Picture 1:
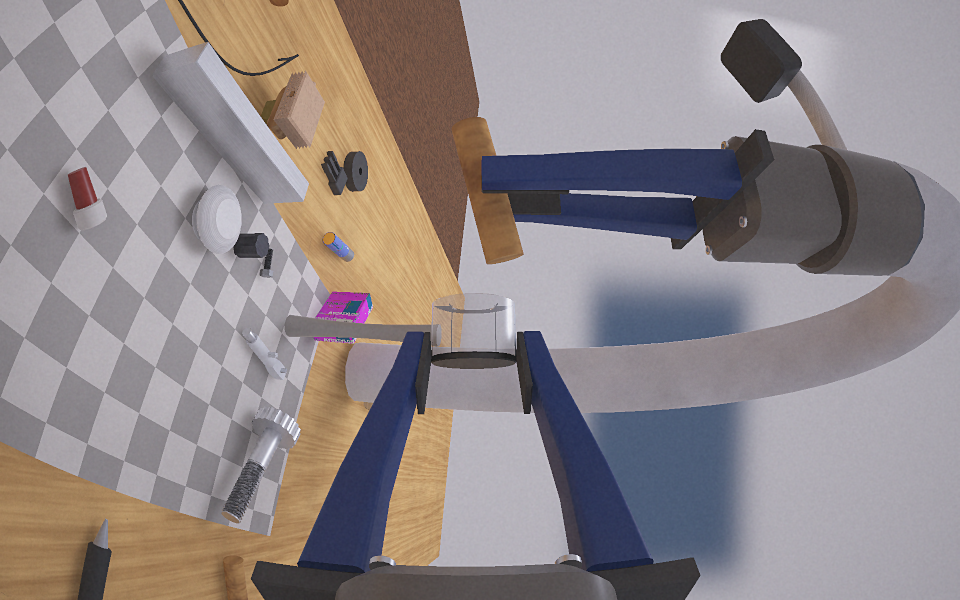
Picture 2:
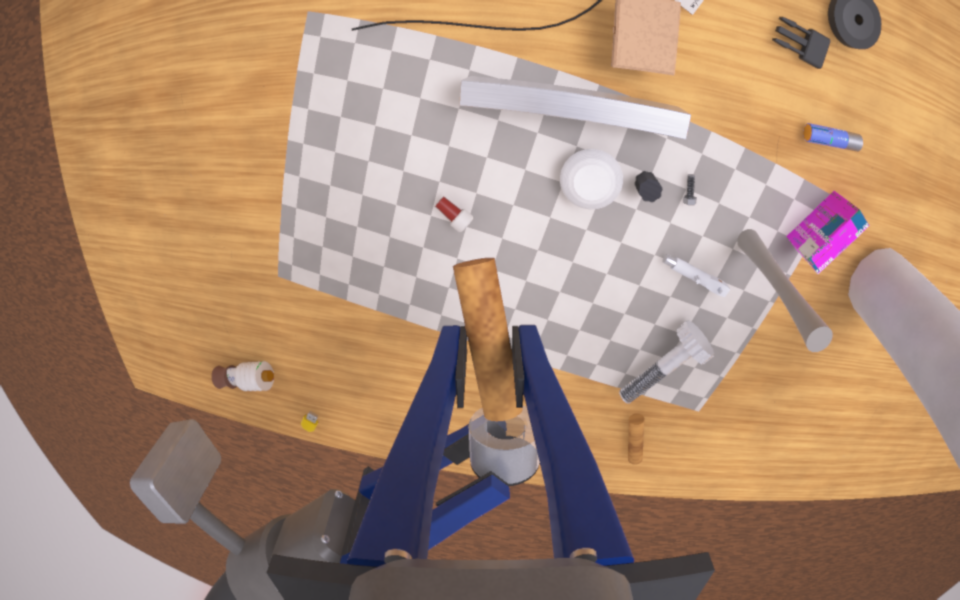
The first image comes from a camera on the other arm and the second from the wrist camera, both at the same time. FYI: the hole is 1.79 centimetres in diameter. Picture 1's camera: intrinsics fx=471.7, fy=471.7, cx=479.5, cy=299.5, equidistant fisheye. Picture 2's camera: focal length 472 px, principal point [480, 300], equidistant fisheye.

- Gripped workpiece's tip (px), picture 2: [503, 411]
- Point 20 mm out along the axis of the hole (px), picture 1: [473, 257]
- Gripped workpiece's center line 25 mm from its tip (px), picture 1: [490, 202]
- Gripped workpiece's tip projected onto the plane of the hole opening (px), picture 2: [502, 444]
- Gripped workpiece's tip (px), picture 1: [505, 258]
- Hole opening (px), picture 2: [505, 424]
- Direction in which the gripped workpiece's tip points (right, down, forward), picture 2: [0.19, 0.96, 0.21]
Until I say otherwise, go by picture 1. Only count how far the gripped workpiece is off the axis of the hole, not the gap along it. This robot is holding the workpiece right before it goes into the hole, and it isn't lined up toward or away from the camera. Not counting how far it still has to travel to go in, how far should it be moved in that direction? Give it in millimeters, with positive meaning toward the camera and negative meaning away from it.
-1 mm
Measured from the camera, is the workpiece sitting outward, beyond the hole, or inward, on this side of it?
Inward
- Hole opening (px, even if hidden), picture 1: [473, 304]
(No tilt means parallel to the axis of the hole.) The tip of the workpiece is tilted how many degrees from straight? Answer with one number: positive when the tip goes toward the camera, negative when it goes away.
-11°
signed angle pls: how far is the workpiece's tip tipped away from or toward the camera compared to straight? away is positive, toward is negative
+11°
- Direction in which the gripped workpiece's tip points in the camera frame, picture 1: [0.24, 0.97, -0.08]
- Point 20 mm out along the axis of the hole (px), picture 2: [506, 389]
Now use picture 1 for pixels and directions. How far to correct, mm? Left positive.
13 mm
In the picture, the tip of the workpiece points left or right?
right
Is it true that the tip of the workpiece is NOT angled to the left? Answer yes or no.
yes
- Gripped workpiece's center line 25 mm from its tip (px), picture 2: [492, 355]
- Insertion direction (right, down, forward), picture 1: [0.01, 0.96, -0.26]
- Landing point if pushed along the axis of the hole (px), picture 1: [506, 303]
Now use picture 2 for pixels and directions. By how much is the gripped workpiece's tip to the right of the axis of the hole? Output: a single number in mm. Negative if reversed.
-1
